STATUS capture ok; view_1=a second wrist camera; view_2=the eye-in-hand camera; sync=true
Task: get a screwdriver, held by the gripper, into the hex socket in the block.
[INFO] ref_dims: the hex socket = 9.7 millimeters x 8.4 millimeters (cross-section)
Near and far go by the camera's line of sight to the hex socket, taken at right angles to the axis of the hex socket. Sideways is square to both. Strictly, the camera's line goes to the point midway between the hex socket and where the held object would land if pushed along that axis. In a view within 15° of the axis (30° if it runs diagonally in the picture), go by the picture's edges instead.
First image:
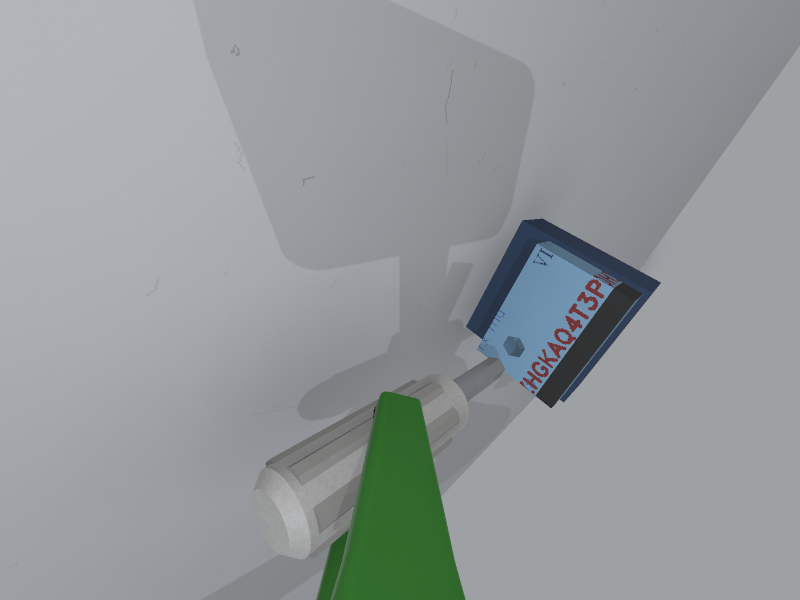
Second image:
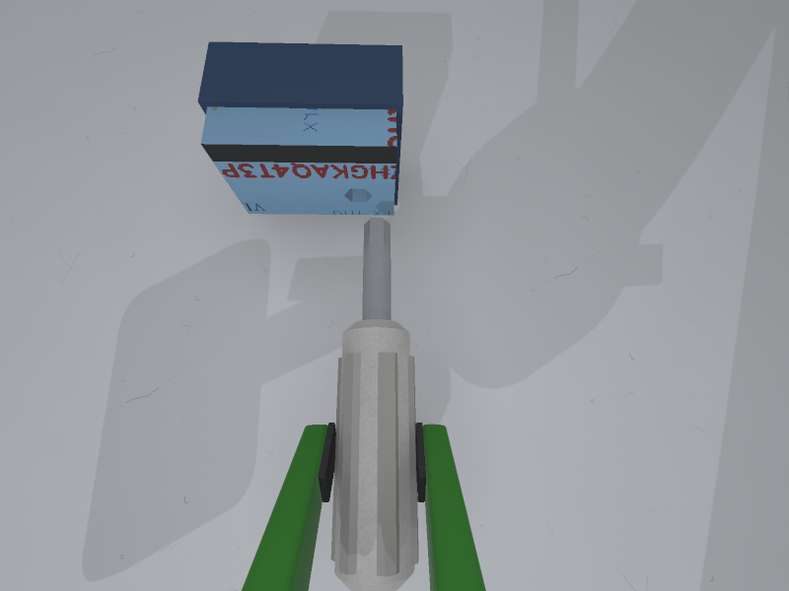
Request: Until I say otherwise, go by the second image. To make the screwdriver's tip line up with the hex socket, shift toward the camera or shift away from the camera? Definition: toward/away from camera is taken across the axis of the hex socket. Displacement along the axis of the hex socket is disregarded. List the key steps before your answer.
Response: The second image: tip at (377, 222), hex socket at (358, 195)
The first image: tip at (495, 366), hex socket at (513, 346)
Let g be the gap along the axis, d the offset away from the second image's camera, and s the offset to the right in the second image
s ≈ 6.5 mm
In the second image it looks 8.4 mm out along the axis: 0.85 g + 0.53 d - 0.02 s = 8.4
In the first image it looks 2.7 mm across the axis (down is positive): -0.95 d + 0.31 s = 2.7
Solving: g = 10.5 mm, d = -0.7 mm
Answer: away
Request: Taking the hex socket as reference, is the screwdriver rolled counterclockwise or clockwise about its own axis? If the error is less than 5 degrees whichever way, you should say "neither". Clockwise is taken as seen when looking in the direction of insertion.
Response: neither
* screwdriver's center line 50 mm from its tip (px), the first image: (419, 418)
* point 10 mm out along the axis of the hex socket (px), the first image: (502, 353)
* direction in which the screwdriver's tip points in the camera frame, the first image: [0.65, -0.20, 0.73]
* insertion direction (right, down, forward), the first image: [0.65, -0.19, 0.73]
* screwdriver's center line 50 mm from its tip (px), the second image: (376, 376)
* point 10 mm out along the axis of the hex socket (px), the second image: (357, 222)
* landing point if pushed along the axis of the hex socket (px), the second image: (377, 195)
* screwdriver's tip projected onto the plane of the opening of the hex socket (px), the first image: (507, 358)
